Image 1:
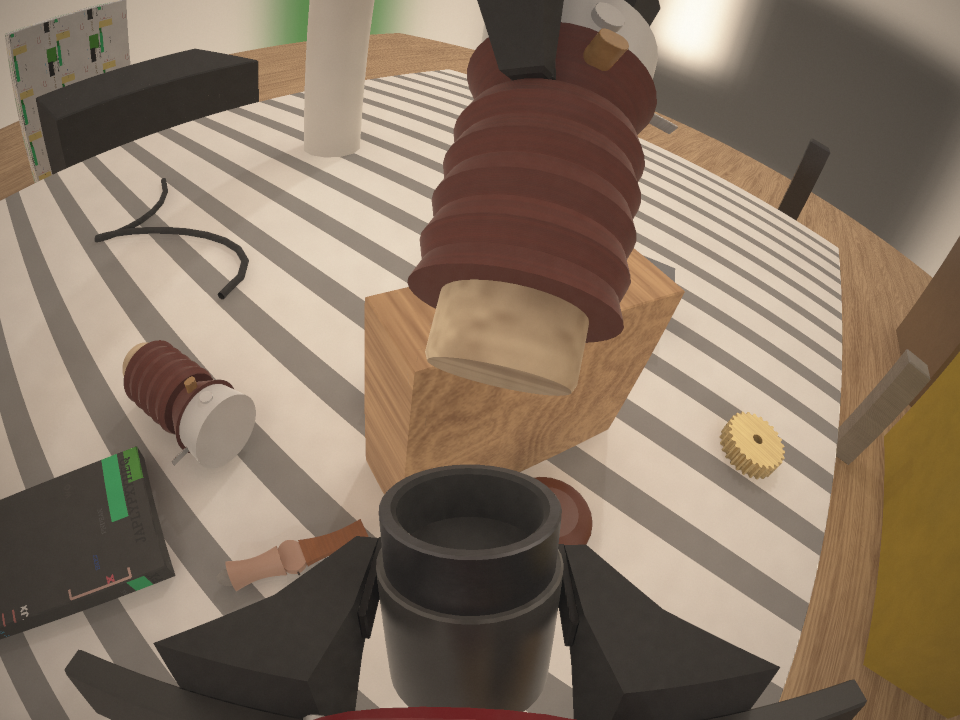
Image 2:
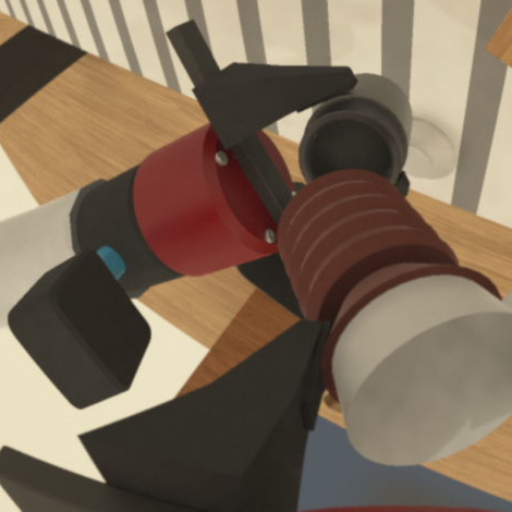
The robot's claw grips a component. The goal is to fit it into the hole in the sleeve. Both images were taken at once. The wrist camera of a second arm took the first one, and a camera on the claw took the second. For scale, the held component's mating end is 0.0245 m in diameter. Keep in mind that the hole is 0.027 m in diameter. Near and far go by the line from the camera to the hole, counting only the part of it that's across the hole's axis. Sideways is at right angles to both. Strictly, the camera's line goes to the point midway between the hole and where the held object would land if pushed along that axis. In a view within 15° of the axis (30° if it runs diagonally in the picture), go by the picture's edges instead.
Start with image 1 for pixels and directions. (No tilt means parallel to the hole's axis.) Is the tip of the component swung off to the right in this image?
No.
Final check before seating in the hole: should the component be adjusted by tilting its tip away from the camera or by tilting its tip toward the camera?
It should be adjusted by tilting its tip 24° away from the camera.
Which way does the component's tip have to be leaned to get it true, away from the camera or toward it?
Away
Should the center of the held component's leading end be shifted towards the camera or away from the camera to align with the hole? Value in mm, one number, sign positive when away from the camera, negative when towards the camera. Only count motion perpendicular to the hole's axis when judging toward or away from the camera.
+3.0
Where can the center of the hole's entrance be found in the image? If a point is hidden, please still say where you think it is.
[470, 503]
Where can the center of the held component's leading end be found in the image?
[499, 377]
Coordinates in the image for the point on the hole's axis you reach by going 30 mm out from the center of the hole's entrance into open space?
[471, 339]
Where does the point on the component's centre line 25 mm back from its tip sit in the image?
[530, 235]
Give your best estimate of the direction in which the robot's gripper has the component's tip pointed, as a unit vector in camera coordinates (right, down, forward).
[-0.23, 0.96, -0.15]
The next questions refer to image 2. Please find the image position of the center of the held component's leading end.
[332, 212]
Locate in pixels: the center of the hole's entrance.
[348, 161]
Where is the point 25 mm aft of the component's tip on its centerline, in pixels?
[361, 259]
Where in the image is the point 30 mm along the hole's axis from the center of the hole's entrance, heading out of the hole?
[330, 204]
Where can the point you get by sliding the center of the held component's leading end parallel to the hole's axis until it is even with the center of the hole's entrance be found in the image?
[346, 176]
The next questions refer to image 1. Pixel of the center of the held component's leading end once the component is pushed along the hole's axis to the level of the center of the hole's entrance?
[494, 512]
